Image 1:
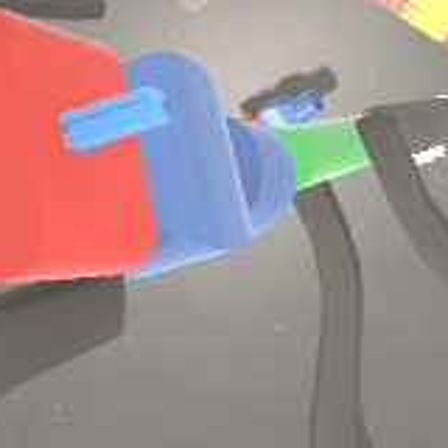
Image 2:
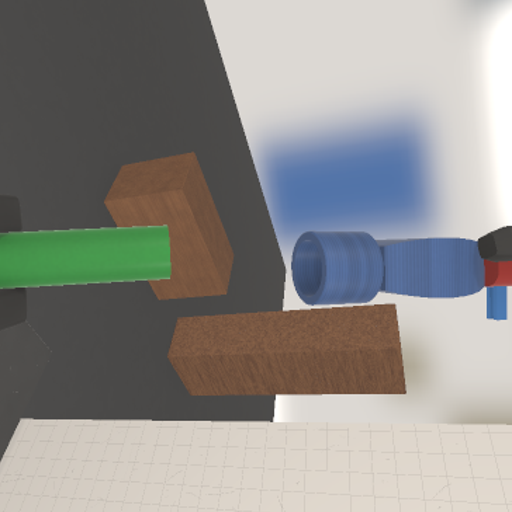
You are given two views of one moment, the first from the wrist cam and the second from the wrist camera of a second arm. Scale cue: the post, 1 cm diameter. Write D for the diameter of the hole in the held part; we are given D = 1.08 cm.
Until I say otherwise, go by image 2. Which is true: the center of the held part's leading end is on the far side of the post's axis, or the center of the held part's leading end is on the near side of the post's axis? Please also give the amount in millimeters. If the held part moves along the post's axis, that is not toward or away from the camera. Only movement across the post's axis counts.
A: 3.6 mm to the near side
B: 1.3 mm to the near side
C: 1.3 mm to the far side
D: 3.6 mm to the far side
B
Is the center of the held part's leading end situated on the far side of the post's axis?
No
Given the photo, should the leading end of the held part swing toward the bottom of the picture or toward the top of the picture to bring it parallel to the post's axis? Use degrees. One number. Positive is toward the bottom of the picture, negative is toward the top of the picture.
2
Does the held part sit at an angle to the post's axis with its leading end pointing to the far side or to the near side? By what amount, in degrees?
9 degrees to the near side
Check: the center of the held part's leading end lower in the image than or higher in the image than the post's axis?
Lower
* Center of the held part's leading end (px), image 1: x=243, y=179
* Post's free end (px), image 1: x=281, y=160
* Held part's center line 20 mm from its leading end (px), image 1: x=169, y=168
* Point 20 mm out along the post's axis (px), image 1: x=228, y=173
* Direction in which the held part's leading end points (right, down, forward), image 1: [0.17, 0.13, 0.98]
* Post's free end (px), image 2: x=168, y=252
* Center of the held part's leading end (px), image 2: x=307, y=268
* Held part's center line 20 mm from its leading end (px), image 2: x=397, y=266
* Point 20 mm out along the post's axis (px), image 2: x=273, y=246
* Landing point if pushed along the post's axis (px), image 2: x=170, y=276
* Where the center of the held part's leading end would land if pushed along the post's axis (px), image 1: x=310, y=161
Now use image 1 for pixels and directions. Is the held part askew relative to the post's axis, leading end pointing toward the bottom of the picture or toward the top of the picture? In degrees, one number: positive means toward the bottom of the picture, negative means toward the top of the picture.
9
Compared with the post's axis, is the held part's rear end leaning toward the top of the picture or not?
Yes
